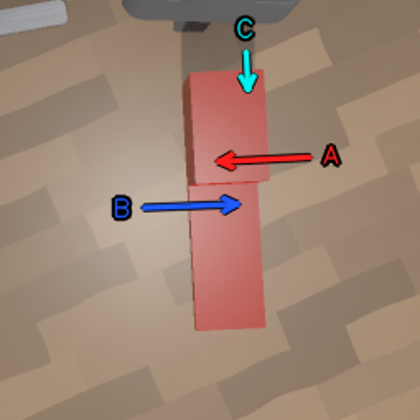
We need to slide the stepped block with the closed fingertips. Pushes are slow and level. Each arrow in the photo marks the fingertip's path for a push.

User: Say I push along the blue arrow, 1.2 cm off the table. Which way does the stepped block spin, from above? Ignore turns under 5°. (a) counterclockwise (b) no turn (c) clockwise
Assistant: a
